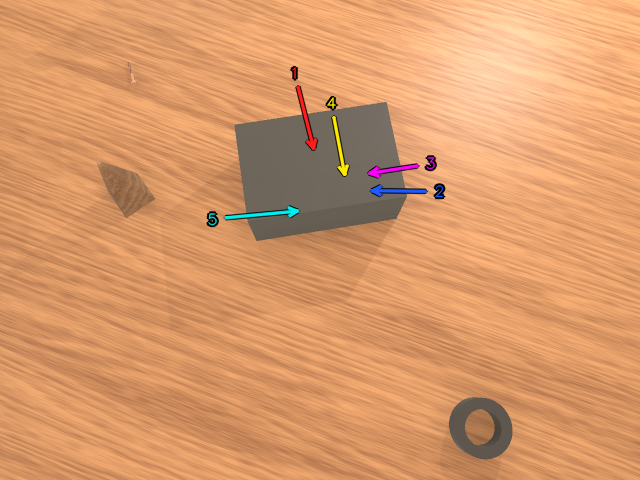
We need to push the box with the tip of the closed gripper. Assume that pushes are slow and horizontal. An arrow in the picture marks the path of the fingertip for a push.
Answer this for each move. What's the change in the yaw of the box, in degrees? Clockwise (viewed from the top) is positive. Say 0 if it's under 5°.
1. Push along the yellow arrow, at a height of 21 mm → 25
